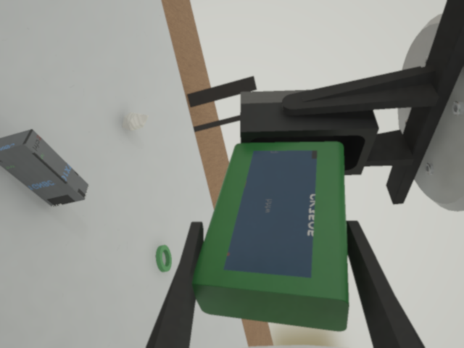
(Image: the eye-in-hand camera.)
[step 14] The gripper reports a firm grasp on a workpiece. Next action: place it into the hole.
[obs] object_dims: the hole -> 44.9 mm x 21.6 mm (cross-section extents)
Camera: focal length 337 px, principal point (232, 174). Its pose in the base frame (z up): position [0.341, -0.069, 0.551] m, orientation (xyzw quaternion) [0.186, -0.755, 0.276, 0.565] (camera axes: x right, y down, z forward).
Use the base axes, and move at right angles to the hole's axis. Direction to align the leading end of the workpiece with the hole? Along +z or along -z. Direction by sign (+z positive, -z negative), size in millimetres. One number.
+7
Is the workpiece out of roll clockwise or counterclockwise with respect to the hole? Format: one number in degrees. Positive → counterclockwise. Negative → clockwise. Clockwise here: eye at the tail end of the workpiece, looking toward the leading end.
+8
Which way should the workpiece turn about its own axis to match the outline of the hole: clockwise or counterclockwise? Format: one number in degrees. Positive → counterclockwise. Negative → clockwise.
-8
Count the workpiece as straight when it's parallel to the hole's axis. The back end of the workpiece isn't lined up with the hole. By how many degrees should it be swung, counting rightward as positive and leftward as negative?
+8°
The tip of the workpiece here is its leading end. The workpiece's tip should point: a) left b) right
a
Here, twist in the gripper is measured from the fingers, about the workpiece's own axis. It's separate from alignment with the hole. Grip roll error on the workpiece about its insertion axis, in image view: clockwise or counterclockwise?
counterclockwise
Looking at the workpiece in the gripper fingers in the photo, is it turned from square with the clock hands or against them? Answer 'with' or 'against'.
against
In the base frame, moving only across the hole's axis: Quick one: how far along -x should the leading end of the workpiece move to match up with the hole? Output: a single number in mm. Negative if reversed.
+4
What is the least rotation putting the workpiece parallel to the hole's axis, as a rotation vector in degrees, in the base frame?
[8, 1, 10]
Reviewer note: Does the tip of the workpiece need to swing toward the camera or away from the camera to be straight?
The tip needs to swing 10° toward the camera.
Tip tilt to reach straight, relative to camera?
10° toward the camera.
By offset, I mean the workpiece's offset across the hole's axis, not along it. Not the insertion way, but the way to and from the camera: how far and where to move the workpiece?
3 mm farther from the camera
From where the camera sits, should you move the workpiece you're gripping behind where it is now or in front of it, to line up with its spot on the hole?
Behind
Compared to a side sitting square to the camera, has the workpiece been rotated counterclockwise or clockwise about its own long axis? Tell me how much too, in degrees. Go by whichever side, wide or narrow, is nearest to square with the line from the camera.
counterclockwise, 10 degrees
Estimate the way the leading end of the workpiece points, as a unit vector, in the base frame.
[-0.18, -0.96, 0.19]
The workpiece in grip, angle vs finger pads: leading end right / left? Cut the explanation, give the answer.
right
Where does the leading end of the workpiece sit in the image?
(287, 160)
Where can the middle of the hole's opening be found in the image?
(304, 155)
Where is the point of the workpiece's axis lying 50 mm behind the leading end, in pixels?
(271, 273)
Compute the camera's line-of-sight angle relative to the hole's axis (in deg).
50 degrees
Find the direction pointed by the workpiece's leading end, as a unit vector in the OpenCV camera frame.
[0.21, -0.69, 0.70]
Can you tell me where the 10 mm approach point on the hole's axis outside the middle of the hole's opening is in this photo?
(307, 174)
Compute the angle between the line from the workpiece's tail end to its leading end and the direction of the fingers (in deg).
14 degrees
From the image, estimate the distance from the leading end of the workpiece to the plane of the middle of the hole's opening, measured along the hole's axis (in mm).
4 mm
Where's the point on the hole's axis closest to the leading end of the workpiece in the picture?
(305, 163)
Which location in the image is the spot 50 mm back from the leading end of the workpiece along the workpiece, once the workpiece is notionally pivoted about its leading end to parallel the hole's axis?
(299, 286)
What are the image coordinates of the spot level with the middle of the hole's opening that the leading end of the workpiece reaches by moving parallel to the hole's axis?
(286, 151)
